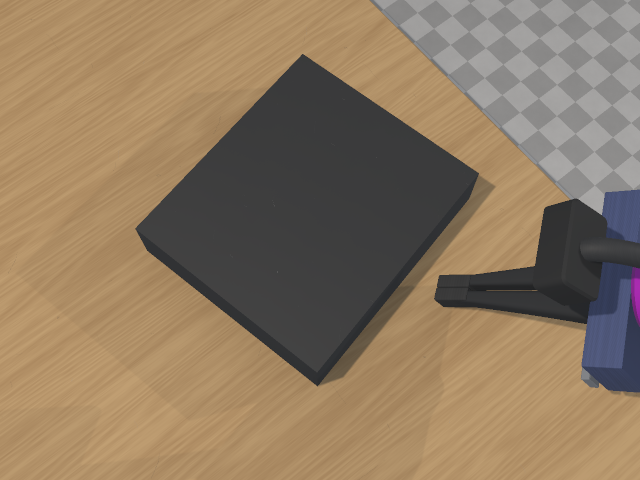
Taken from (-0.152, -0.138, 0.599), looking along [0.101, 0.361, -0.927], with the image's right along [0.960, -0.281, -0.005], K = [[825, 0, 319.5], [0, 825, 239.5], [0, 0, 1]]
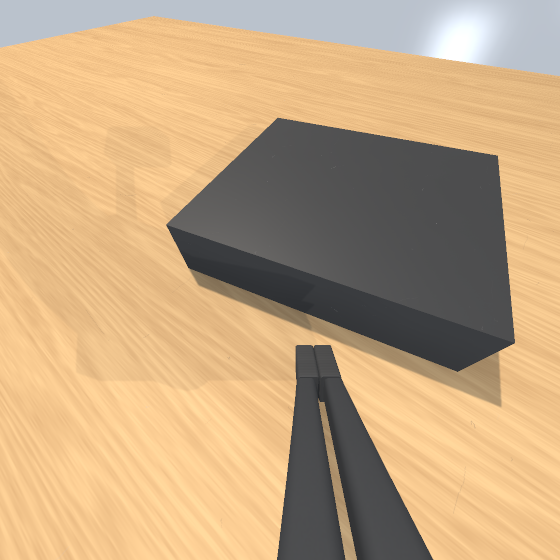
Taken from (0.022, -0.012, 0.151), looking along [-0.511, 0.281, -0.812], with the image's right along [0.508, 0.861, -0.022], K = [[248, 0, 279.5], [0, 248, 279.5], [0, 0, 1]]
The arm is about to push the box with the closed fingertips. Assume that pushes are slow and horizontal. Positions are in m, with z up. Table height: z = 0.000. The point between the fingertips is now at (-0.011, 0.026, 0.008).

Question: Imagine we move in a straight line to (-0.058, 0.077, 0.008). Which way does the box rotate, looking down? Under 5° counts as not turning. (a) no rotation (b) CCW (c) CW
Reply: a
